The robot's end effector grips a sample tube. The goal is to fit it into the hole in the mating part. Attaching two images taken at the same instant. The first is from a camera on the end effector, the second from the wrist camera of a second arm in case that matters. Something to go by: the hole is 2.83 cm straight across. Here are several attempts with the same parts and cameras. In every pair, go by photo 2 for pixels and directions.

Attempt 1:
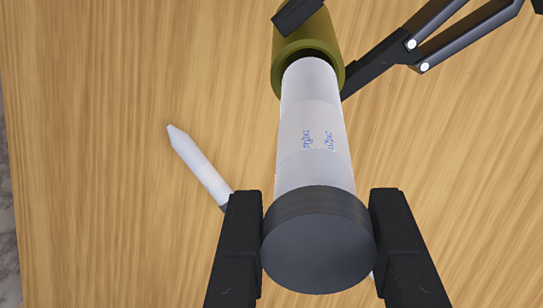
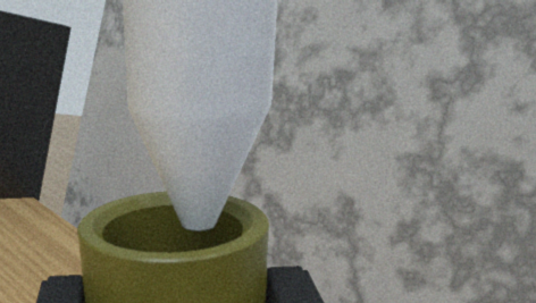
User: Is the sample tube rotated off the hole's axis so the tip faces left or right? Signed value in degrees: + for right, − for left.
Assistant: -0.8
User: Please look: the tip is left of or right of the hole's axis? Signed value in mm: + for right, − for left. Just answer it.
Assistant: 5.2
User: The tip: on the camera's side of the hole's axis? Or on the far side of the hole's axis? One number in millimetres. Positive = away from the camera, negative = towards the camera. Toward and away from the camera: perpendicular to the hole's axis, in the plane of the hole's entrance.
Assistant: -3.4
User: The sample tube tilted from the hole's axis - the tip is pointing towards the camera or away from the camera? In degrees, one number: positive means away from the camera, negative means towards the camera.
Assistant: -1.1
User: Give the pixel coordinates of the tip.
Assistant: [198, 224]

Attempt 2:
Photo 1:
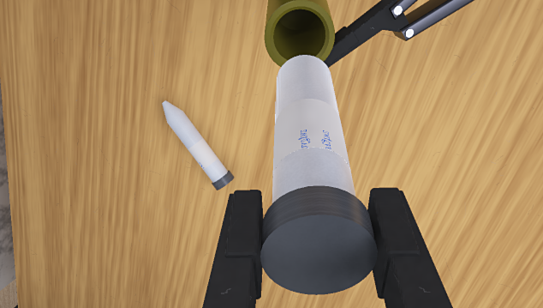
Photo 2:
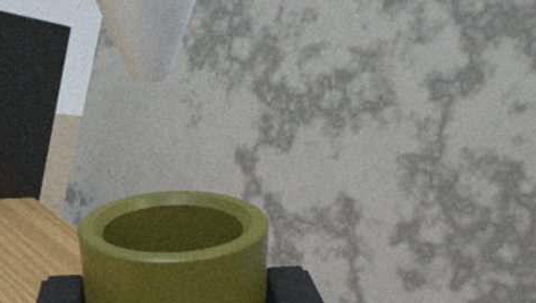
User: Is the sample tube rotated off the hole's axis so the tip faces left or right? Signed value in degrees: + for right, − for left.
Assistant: 0.0
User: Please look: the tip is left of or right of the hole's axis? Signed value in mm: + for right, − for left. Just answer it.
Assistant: -3.0
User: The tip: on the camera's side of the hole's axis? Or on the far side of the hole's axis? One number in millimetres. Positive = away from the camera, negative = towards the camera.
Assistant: 1.1
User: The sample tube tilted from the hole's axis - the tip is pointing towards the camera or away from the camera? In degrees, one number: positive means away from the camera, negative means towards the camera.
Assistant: 0.0
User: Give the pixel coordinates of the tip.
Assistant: [150, 80]

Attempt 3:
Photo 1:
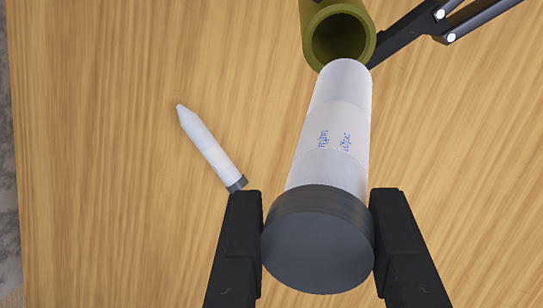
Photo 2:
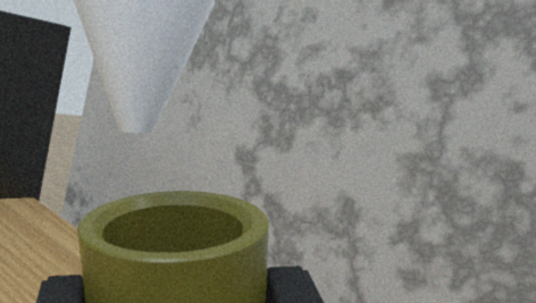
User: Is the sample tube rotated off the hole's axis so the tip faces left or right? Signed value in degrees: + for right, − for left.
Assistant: -6.3
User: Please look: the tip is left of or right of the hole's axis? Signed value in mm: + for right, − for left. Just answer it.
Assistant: -6.1
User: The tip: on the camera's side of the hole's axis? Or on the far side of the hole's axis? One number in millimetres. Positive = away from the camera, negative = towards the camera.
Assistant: 0.8
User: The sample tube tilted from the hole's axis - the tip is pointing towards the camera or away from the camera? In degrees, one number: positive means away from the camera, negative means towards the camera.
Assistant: -8.1
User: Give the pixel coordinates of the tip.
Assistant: [136, 131]

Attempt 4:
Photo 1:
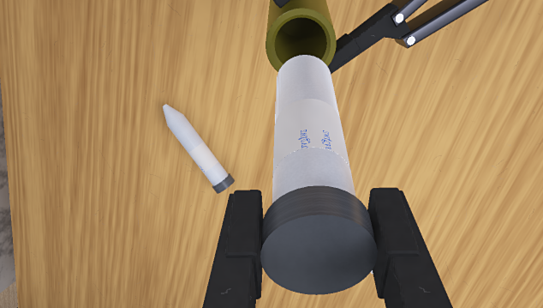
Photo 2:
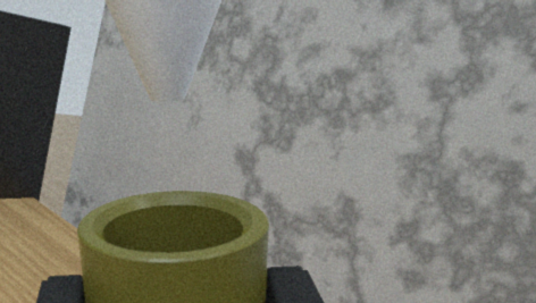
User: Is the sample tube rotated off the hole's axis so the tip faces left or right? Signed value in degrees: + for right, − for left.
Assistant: 0.0
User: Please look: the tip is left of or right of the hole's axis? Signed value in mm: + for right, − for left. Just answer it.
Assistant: 0.0
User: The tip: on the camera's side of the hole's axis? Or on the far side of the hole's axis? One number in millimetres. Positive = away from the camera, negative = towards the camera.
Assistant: 0.0
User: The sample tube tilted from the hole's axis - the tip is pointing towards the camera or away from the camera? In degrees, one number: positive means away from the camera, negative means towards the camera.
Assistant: 0.0
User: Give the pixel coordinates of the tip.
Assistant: [167, 98]

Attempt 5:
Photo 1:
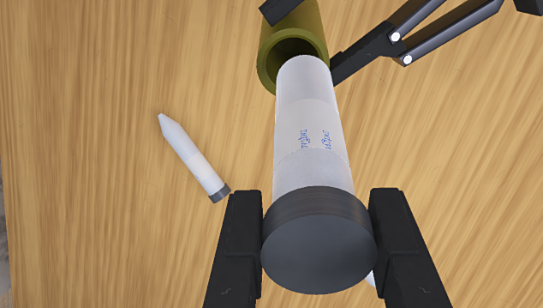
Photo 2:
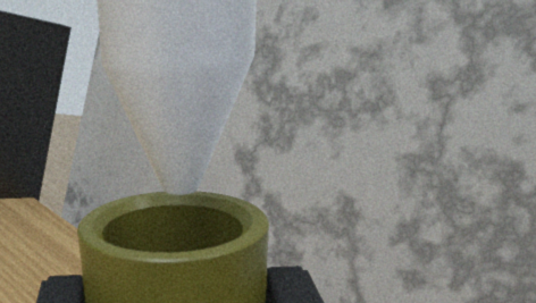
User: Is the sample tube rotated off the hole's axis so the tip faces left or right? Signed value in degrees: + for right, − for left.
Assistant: 0.1
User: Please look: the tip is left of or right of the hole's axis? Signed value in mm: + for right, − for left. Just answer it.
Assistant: 1.9
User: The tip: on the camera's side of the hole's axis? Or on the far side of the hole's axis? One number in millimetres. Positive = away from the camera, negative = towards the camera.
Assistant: -6.4
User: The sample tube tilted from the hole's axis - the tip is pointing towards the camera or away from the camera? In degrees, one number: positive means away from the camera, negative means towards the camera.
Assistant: 0.2
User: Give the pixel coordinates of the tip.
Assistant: [180, 189]
